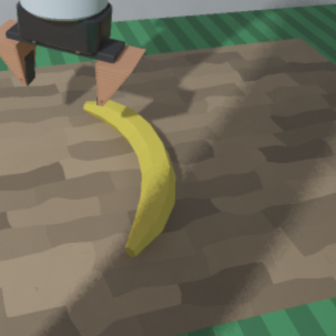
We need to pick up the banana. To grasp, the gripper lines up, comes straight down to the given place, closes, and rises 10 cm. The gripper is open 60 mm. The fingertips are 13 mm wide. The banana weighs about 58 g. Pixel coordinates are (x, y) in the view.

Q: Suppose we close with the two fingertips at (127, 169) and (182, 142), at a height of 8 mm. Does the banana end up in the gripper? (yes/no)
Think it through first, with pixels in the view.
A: Way in: clear.
The fingers overlap it by 15 mm from their tips.
Width at the pads: 32 mm
Once gripped, the pads press on it about 5° from head-on.
Weight: about 58 g
Center of mass: (141, 156), 9 mm horizontally from the middle of where it's gripped
The pads can hold that.
Answer: yes
